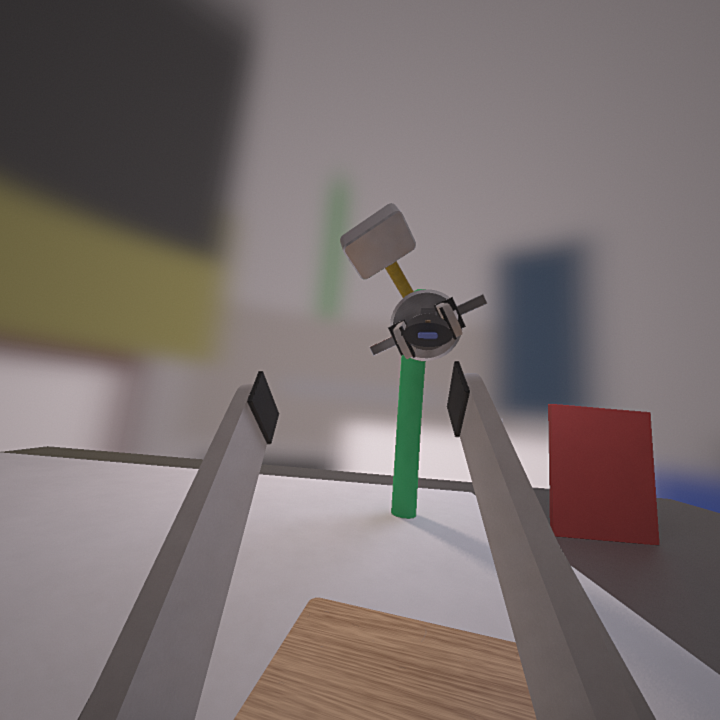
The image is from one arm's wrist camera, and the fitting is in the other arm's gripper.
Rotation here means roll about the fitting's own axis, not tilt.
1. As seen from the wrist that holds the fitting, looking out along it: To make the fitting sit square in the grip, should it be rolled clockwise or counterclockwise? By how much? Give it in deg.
clockwise, 27 degrees
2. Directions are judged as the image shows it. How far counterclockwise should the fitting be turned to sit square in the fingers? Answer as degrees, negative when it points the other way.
27
